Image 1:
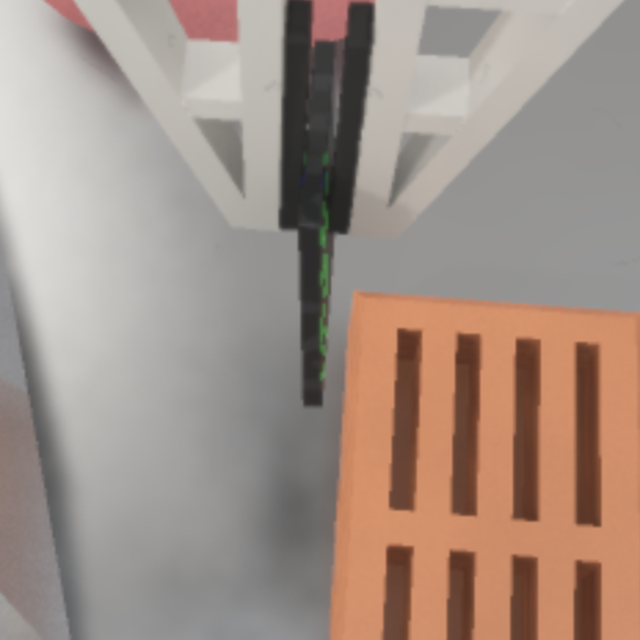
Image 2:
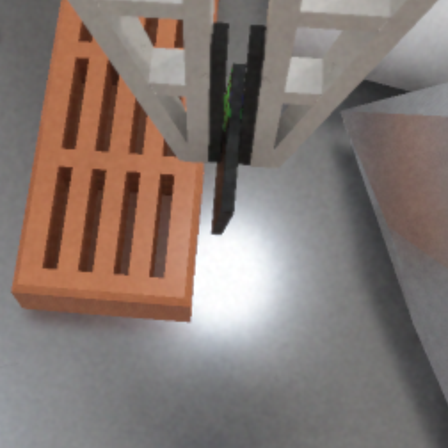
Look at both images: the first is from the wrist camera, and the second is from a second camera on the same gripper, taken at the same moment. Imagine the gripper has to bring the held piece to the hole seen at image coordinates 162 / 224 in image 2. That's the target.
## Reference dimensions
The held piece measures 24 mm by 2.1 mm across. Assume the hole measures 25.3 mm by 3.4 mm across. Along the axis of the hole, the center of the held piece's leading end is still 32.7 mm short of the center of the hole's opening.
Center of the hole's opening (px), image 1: [406, 417]
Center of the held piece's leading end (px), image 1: [319, 317]
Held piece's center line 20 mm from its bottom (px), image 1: [318, 206]
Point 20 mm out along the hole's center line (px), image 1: [421, 369]
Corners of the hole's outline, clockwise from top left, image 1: [397, 328], [422, 330], [415, 511], [388, 509]
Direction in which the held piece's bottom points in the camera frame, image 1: [0.05, 0.59, 0.80]
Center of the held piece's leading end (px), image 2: [221, 173]
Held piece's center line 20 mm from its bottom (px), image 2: [228, 152]
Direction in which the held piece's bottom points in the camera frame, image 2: [-0.01, 0.16, 0.99]
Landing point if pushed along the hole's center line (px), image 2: [217, 232]
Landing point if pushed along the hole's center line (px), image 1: [311, 403]
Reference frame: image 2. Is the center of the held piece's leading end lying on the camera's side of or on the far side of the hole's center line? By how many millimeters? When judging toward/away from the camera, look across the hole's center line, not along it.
2.3 mm to the camera's side
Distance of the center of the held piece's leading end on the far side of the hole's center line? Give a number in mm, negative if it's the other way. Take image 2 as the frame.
-2.3
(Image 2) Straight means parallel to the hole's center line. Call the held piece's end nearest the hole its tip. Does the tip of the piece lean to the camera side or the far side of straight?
It leans to the far side, by 14°.
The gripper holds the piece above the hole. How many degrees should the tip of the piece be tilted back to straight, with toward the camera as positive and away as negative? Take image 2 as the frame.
+14°
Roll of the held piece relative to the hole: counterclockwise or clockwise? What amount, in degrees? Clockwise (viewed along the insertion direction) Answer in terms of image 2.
0°
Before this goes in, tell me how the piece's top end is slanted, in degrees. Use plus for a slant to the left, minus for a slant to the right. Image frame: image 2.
-2°
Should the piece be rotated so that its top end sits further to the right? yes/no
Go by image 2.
no
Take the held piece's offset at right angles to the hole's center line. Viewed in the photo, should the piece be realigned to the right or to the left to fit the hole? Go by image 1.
Right
